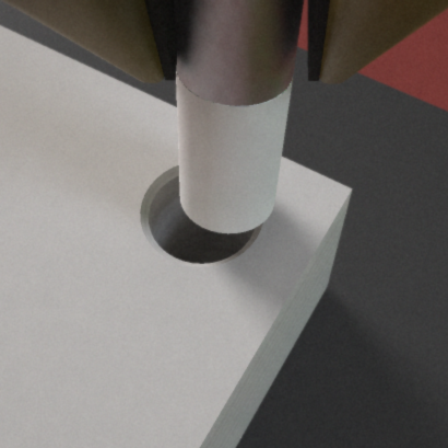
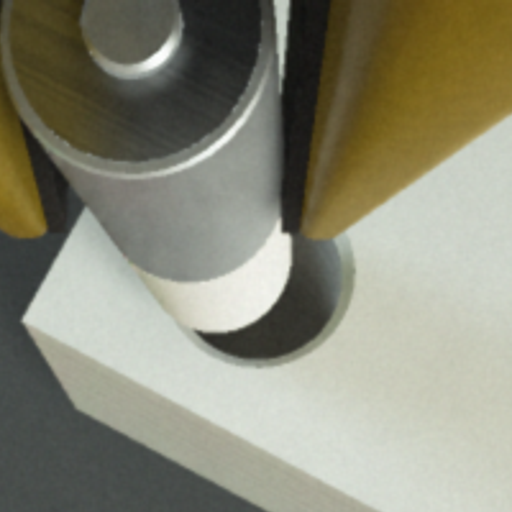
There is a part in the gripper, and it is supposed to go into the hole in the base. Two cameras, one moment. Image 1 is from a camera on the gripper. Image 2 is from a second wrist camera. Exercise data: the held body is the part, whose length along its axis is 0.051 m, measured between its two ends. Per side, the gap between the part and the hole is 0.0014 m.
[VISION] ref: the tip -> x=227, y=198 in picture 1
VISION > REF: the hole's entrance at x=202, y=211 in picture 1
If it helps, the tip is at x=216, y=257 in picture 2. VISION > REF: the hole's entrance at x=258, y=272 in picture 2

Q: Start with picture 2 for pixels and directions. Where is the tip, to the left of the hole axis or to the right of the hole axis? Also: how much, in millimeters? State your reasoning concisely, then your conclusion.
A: Tip at x=216, y=257, hole at x=258, y=272
Gap along the axis ≈ 4.0 mm
Pushed straight in, it lands at x=217, y=272
Its miss has a component of 40.6 px to the left
Scale that way ≈ 9.98 px/mm
Offset = 40.6 / 9.98 = 4.1 mm
=> left, 4.1 mm
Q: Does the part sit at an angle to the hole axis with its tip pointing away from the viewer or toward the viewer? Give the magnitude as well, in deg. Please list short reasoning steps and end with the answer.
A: If it were straight, the part would be seen about 22° from end-on
It's seen about 13° from end-on
Its tail end leans 22 - 13 = 9° toward the viewer, so its tip points away from the viewer
=> away, 9°
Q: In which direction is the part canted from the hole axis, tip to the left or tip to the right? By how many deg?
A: right, 4°
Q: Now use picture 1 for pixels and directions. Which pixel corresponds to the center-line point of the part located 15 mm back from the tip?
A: x=231, y=120
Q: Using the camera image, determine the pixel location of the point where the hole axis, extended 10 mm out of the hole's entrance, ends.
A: x=197, y=174
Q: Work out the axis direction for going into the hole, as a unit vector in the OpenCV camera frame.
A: [-0.02, 0.39, 0.92]
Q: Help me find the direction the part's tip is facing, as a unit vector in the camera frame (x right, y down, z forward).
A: [-0.08, 0.53, 0.84]
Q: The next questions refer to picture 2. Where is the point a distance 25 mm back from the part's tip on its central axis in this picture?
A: x=188, y=179
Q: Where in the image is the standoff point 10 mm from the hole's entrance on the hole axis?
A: x=260, y=231
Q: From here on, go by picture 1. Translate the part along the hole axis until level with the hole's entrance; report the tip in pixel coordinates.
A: x=228, y=212
